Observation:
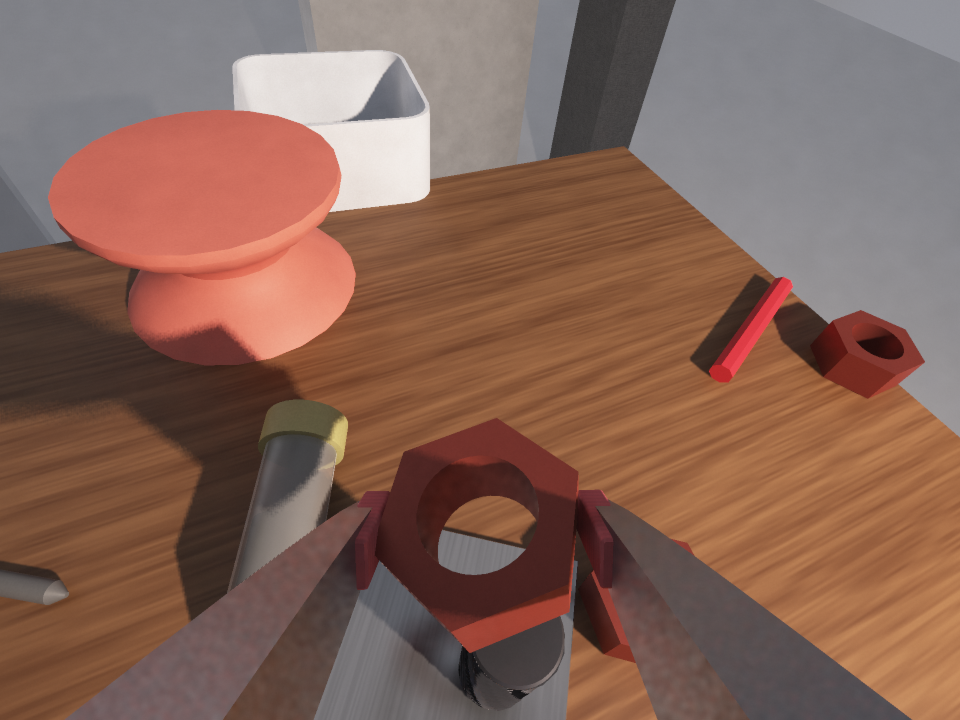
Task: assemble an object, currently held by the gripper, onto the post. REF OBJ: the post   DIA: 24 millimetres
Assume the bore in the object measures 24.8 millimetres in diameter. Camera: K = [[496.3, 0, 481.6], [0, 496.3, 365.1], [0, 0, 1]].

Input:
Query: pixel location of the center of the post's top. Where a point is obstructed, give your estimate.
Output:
(517, 632)
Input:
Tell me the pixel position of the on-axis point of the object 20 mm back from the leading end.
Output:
(477, 511)
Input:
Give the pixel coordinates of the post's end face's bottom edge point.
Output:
(519, 685)
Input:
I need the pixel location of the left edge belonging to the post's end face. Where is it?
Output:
(472, 631)
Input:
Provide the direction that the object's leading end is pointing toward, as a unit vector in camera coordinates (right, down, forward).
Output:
[0.14, 0.63, 0.77]
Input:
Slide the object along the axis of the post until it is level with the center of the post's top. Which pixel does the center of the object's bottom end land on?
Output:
(484, 566)
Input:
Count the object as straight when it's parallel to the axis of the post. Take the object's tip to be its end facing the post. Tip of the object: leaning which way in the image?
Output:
Right
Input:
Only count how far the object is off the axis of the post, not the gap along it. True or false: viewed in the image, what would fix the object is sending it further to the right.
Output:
True
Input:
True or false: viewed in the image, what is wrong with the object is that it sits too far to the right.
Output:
False
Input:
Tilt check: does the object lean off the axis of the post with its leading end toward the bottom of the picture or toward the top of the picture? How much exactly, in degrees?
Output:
down, 1°
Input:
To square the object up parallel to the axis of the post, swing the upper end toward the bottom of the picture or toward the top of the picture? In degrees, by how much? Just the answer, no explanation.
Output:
down, 1°
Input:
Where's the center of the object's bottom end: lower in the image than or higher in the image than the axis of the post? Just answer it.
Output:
higher
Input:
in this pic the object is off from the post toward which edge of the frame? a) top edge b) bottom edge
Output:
a
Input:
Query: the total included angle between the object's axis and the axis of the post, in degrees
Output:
13°
